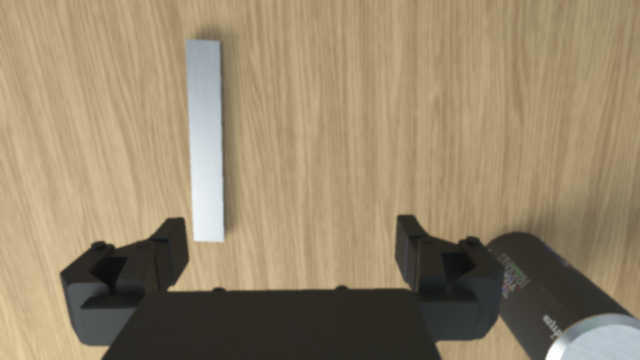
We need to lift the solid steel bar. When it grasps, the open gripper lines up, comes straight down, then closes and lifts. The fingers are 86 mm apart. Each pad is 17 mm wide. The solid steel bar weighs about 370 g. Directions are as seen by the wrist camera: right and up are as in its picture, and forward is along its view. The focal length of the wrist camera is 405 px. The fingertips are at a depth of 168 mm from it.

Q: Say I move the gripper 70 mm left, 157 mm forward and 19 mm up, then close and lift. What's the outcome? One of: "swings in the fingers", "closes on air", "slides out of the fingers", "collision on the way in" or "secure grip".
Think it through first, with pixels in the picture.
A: Open fingertips: (164, 186) and (271, 185)
Their height above the table: 5 mm
Way in: clear.
The fingers overlap it by 8 mm from their tips.
Width at the pads: 24 mm
Once gripped, the pads press on it head-on.
Weight: about 370 g
Center of mass: (207, 146), 33 mm horizontally from the middle of where it's gripped
The pads can hold that.
Answer: secure grip
